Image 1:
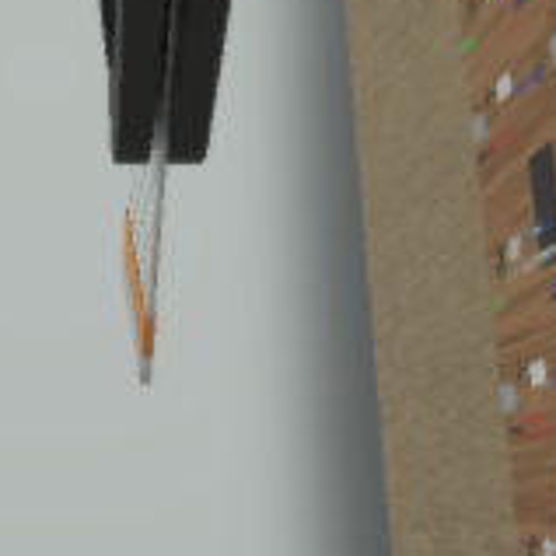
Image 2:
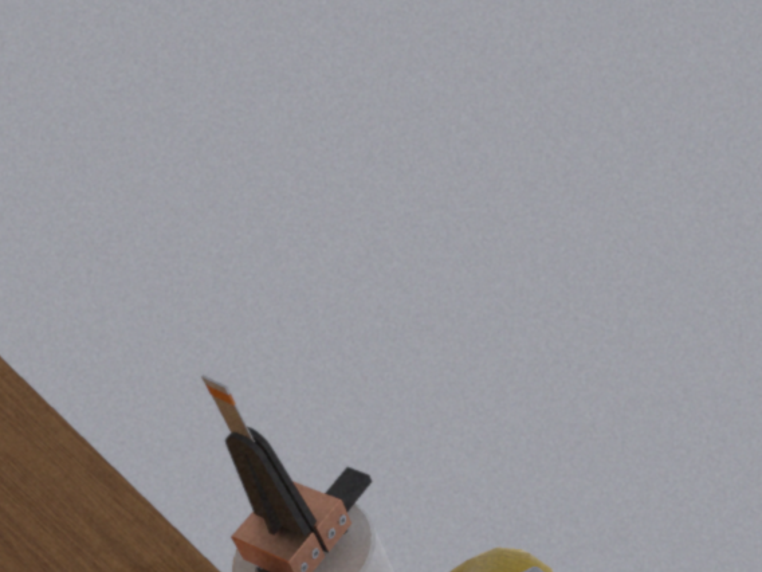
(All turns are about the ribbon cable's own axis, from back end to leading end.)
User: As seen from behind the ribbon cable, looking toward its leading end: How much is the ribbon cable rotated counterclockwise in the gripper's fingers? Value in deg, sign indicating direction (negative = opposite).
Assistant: 4
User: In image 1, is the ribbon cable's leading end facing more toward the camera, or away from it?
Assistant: away
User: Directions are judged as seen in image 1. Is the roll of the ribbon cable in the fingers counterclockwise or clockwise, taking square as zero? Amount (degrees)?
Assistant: counterclockwise, 4°
